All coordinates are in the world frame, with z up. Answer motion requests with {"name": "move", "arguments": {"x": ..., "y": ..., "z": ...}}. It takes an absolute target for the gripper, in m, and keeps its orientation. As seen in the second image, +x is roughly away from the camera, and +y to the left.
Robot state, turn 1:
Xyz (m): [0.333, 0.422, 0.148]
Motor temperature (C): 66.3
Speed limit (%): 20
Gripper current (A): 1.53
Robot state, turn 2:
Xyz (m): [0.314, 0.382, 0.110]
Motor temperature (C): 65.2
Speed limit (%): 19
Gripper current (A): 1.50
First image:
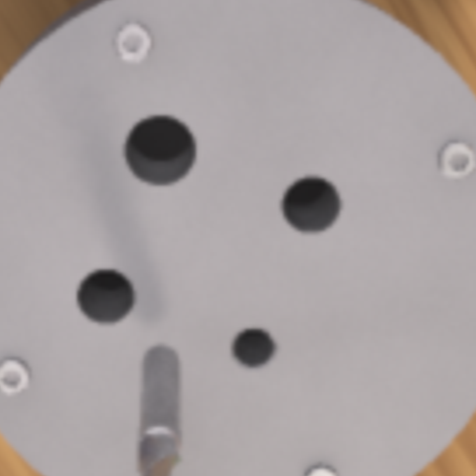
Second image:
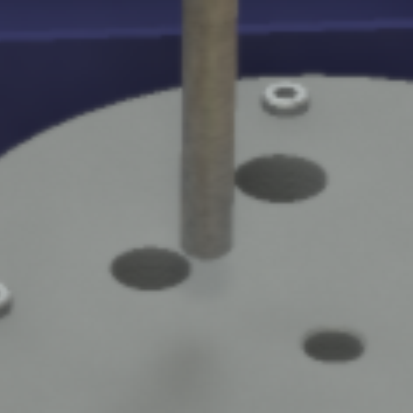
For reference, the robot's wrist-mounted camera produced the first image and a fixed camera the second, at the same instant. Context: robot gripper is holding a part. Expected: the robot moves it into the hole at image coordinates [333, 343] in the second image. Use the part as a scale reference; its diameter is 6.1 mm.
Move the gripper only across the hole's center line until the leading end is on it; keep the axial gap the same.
{"name": "move", "arguments": {"x": 0.311, "y": 0.367, "z": 0.110}}

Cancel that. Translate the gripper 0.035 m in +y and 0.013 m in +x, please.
{"name": "move", "arguments": {"x": 0.327, "y": 0.417, "z": 0.110}}

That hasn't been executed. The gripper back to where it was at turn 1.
{"name": "move", "arguments": {"x": 0.333, "y": 0.422, "z": 0.148}}
